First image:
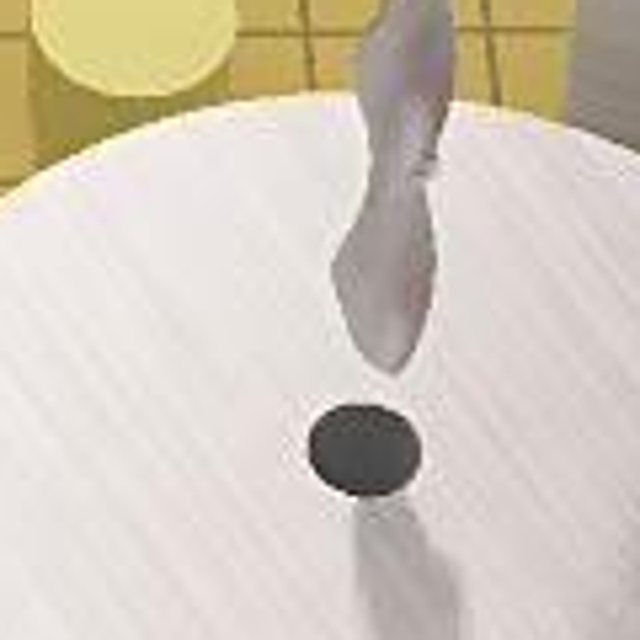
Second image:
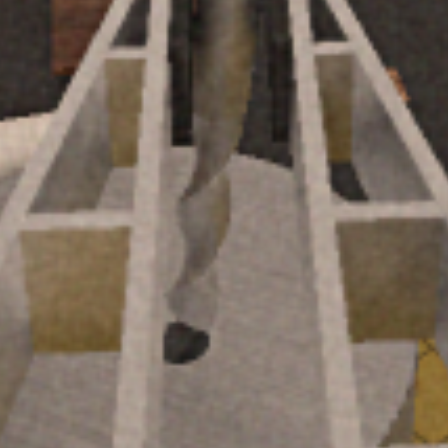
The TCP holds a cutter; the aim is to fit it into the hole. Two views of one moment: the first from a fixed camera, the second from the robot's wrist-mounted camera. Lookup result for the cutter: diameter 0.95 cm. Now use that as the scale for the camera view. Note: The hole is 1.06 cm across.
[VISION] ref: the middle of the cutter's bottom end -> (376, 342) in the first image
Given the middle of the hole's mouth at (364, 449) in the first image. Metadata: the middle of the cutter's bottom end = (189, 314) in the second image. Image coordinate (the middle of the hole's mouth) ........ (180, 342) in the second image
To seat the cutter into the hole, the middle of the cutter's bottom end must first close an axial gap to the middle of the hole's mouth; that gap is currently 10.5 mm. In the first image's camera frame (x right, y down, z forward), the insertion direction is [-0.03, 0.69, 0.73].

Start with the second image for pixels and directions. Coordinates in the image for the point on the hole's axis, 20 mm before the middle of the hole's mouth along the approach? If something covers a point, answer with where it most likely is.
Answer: (176, 259)
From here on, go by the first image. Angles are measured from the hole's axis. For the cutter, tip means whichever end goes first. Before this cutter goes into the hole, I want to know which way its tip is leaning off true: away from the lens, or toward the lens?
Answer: Toward the lens
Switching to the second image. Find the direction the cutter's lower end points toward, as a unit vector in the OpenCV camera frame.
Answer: [-0.13, 0.78, 0.61]
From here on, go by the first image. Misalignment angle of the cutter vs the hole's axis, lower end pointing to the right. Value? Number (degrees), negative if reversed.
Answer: 1.4
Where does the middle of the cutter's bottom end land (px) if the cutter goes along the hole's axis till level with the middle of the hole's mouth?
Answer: (367, 411)
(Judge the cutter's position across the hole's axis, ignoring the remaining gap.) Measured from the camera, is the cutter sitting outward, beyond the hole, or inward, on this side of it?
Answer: Outward
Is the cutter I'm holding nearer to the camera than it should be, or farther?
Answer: It's farther than it should be.
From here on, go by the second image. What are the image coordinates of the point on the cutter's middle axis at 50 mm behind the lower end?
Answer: (214, 116)
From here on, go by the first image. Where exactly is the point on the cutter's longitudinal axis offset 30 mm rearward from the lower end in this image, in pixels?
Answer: (400, 86)
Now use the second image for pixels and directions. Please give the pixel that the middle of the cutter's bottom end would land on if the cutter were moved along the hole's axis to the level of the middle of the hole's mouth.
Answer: (191, 357)
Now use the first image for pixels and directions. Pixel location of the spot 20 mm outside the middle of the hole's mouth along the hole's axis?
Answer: (381, 317)
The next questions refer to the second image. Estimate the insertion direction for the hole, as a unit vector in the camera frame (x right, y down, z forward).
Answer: [-0.01, 0.88, 0.48]
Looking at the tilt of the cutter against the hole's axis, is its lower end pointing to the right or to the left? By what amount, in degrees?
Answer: Left, 5.7°
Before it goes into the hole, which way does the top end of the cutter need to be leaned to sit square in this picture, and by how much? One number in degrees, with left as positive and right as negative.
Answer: 5.7°
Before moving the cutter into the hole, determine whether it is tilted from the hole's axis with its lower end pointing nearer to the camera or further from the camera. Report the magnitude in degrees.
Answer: Further, 10.0°
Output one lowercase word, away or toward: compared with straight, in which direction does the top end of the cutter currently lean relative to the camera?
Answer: toward
